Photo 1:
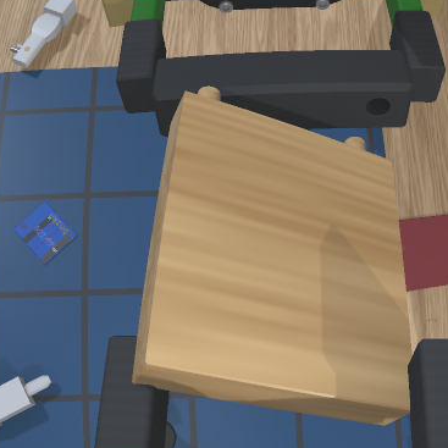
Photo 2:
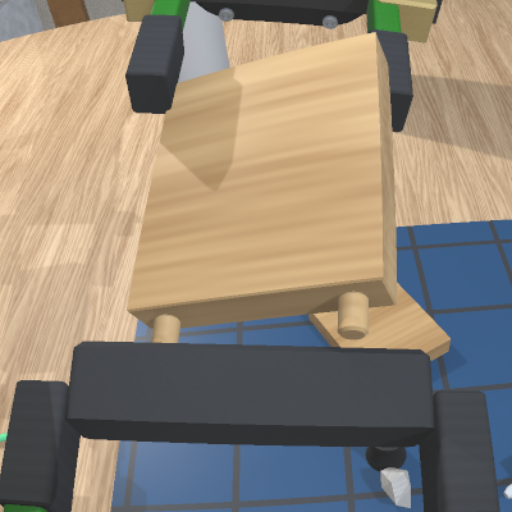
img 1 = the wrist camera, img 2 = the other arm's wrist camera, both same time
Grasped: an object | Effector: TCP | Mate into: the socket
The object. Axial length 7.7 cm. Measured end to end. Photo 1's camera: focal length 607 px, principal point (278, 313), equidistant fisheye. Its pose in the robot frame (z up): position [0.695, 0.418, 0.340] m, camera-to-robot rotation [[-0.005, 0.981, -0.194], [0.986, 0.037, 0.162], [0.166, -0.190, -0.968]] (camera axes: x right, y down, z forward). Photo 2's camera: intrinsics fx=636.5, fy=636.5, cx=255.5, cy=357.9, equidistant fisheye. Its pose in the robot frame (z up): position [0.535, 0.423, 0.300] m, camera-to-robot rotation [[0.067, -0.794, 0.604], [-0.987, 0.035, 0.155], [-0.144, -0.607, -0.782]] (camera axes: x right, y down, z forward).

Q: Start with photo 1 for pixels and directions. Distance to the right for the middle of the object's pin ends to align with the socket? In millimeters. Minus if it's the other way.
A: 4.0

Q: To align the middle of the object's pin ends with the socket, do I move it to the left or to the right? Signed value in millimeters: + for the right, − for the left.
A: 4.0

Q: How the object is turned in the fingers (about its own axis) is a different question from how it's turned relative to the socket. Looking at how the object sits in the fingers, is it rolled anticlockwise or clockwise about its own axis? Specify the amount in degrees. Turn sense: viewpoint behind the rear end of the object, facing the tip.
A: 25 deg clockwise

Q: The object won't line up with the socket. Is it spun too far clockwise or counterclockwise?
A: It's spun 25° too far clockwise.

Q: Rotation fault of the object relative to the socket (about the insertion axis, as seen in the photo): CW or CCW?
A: CW

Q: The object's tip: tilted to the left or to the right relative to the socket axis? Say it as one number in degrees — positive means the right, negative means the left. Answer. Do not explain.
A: 3

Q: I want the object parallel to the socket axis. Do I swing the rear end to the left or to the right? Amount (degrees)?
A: 3 deg right
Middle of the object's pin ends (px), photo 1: (284, 117)
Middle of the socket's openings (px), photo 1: (299, 108)
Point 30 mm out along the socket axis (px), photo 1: (307, 195)
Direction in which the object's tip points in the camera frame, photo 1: [0.02, -0.88, 0.47]
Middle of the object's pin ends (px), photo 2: (251, 344)
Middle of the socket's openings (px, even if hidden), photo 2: (231, 355)
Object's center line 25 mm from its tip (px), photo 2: (261, 237)
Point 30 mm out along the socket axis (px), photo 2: (236, 226)
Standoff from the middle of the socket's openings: 2.7 mm
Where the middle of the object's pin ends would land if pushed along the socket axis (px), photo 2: (251, 356)
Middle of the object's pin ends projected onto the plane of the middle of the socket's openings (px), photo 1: (284, 111)
